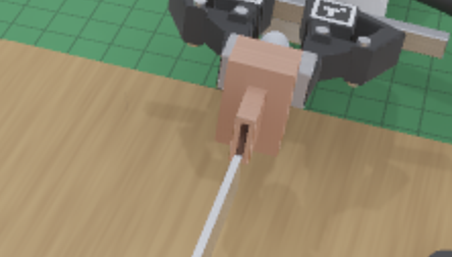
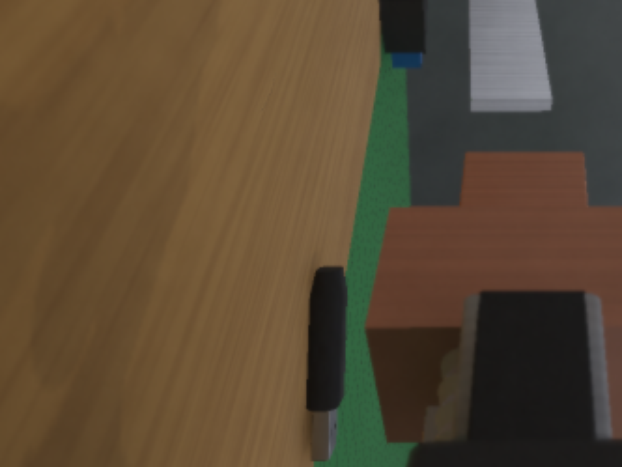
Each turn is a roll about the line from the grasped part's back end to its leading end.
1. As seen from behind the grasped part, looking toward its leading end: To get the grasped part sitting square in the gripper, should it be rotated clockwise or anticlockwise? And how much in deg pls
0.0°
